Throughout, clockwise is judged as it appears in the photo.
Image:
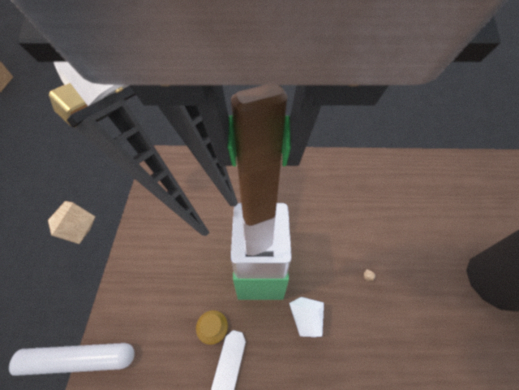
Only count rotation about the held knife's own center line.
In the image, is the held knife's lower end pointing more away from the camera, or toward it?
away
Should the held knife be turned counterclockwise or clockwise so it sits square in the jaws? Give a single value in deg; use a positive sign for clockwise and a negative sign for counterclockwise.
22
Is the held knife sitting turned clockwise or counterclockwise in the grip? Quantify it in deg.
22 degrees counterclockwise
